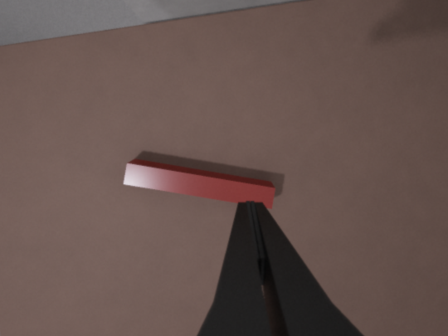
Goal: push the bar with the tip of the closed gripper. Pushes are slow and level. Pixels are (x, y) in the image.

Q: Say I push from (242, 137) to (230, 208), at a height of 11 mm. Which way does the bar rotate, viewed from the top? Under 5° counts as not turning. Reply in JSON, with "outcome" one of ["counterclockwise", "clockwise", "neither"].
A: {"outcome": "clockwise"}
